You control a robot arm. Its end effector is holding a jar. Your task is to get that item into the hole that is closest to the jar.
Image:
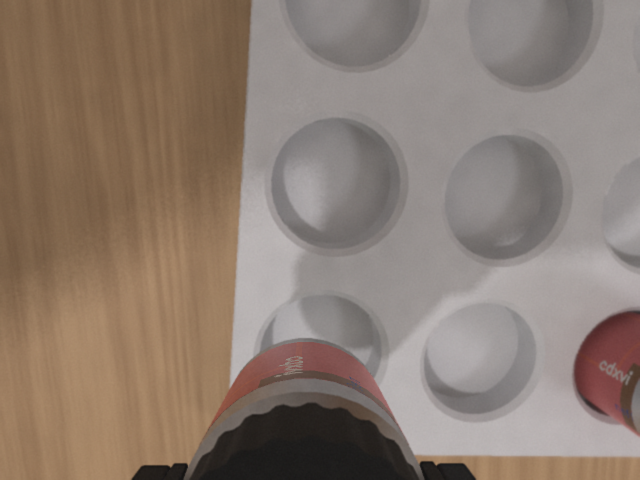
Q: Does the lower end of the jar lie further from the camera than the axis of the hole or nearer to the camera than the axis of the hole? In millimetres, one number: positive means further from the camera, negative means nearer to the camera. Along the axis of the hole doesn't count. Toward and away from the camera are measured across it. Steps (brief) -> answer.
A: Leading end at (304, 414), hole at (322, 356)
Gap along the axis ≈ 42.6 mm
Pushed straight in, it lands at (292, 345)
Its miss has a component of 18.5 px nearer to the camera
Scale that way ≈ 3.02 px/mm
Offset = 18.5 / 3.02 = 6.1 mm
Answer: -6.1
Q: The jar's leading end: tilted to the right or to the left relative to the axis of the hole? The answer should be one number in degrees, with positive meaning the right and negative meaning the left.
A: 3
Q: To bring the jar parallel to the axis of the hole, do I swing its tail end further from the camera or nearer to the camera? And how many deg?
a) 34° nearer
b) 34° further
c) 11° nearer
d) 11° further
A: d
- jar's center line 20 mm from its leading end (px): (304, 449)
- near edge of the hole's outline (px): (307, 298)
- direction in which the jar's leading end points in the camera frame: [-0.03, -0.01, 1.00]
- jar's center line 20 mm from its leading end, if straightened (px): (314, 467)
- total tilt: 11°
